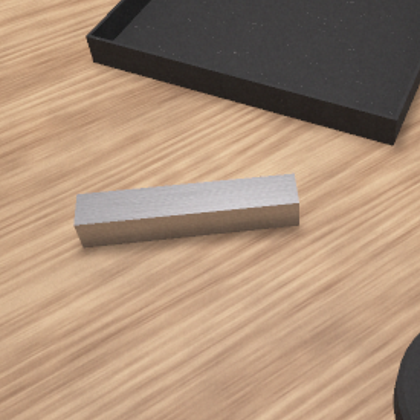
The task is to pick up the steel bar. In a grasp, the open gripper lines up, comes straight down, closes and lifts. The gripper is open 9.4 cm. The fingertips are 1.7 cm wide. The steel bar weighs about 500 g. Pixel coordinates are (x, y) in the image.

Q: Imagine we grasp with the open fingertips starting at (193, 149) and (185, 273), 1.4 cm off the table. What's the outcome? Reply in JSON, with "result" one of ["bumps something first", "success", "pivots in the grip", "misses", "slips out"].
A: {"result": "success"}
